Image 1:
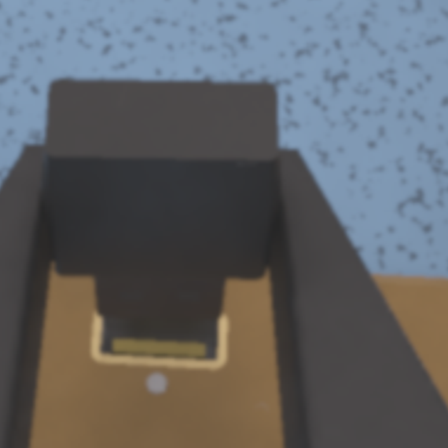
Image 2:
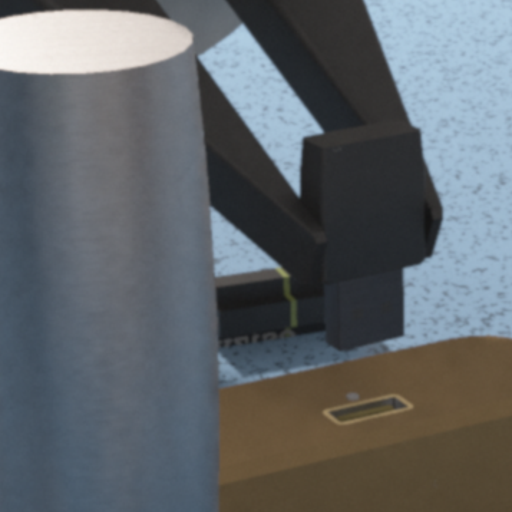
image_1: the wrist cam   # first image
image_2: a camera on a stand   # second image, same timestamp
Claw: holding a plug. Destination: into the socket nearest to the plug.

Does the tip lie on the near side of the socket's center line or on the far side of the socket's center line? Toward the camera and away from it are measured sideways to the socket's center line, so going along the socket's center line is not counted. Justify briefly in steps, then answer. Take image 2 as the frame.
Image 2: tip at [365, 340], socket at [368, 409]
Image 1: tip at [159, 297], socket at [159, 336]
Let g be the gap along the axis, d the offset away from image 2's camera, and s the offset to the right in image 2
s ≈ -0.4 mm
In image 2 it looks 10.9 mm out along the axis: 0.91 g + 0.41 d = 10.9
In image 1 it looks 3.7 mm out along the axis: 0.39 g - 0.79 d + 0.47 s = 3.7
Solving: g = 11.6 mm, d = 0.8 mm
Answer: far side

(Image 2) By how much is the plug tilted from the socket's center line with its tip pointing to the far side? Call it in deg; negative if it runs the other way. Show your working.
Tip at [365, 340]
30 mm back along its center line: [362, 156]
If it were straight, that would be at [363, 157]
The difference has a component of 1.0 px to the far side
At about 2.06 px/mm, that's 1.0 / 2.06 = 0.5 mm
Its back end leans asin(0.5 / 30) = 1° that way, so its tip points to the near side
Answer: -1

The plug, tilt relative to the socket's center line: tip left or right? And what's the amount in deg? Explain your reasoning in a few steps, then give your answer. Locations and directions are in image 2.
Tip at [365, 340]
30 mm back along its center line: [362, 156]
If it were straight, that would be at [363, 157]
The difference has a component of 1.6 px left
At about 6.59 px/mm, that's 1.6 / 6.59 = 0.2 mm
Its back end leans asin(0.2 / 30) = 0° that way
Answer: 0 degrees

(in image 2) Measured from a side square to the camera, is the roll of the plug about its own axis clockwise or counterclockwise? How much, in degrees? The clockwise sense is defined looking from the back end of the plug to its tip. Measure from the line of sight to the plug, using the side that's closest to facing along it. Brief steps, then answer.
Across its tip, its midline runs from [332, 347] to [397, 332]
Square to the camera, that would run from [326, 340] to [403, 339]
So it's rolled about 30° counterclockwise
Answer: 30 degrees counterclockwise

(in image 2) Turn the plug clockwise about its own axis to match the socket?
yes

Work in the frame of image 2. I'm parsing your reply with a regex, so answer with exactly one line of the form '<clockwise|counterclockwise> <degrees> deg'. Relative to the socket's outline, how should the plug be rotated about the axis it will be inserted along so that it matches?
clockwise 2 deg
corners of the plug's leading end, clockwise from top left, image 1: [98, 275], [221, 277], [222, 320], [96, 318]
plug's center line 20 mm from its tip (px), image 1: [161, 201]
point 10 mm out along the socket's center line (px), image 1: [160, 296]
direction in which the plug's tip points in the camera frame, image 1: [-0.01, 0.53, 0.85]
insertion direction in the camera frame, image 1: [-0.01, 0.54, 0.84]
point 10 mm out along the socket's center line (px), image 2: [367, 351]
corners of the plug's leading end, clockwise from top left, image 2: [324, 343], [390, 328], [405, 337], [339, 352]
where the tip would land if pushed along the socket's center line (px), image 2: [365, 407]
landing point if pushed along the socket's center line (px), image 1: [158, 344]

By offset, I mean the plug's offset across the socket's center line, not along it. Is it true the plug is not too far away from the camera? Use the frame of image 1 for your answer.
Yes

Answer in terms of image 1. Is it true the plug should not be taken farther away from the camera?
No
